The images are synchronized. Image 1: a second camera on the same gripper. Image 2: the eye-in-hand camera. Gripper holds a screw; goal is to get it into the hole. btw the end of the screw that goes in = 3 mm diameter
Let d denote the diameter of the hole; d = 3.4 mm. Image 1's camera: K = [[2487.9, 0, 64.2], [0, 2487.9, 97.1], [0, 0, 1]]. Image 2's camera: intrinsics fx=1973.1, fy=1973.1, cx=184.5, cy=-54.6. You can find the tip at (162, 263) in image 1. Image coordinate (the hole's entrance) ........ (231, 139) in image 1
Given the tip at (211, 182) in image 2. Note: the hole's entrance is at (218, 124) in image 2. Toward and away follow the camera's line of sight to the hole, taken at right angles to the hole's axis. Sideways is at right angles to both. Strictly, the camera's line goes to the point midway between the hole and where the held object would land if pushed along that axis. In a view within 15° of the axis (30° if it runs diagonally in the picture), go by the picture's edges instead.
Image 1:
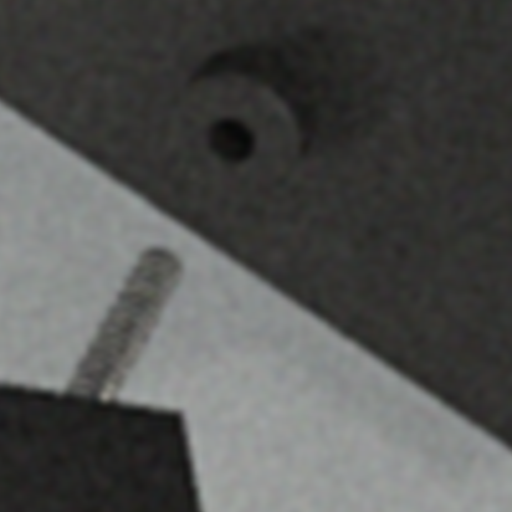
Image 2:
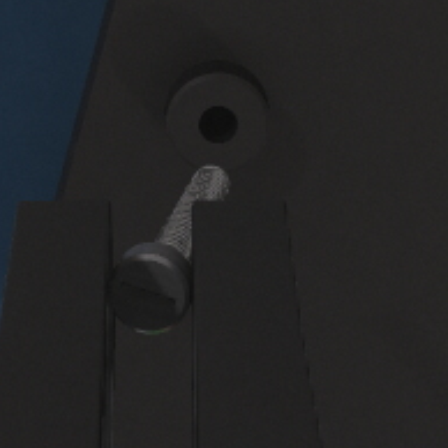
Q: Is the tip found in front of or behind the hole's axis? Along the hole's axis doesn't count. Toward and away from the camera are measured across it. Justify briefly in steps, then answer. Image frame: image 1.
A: Image 1: tip at (162, 263), hole at (231, 139)
Image 2: tip at (211, 182), hole at (218, 124)
Let g be the gap along the axis, d the offset away from image 1's camera, and s the offset to the right in image 1
s ≈ 0.6 mm
In image 1 it looks 8.5 mm out along the axis: 0.54 g + 0.84 d = 8.5
In image 2 it looks -0.9 mm across the axis (right is positive): -0.95 d - 0.31 s = -0.9
Solving: g = 14.6 mm, d = 0.8 mm
So: behind
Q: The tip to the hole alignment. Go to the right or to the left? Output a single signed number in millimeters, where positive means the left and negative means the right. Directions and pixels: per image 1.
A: +0.6
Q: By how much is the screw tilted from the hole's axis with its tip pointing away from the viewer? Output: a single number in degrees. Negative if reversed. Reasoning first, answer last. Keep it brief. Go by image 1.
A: Tip at (162, 263)
10 mm back along its center line: (100, 373)
If it were straight, that would be at (107, 349)
The difference has a component of 25.8 px away from the viewer
At about 13.6 px/mm, that's 25.8 / 13.6 = 1.9 mm
Its tail end leans asin(1.9 / 10) = 11° that way, so its tip points toward the viewer
So: -11
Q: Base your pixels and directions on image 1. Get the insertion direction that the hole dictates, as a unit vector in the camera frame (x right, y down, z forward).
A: [0.35, -0.44, 0.83]
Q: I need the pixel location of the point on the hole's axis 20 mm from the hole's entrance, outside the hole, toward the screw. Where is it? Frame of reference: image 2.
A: (224, 200)
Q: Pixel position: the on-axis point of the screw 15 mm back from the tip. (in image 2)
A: (175, 246)
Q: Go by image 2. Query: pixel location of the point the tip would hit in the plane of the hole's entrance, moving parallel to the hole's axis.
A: (208, 128)
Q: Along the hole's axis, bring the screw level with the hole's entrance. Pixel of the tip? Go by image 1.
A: (233, 152)
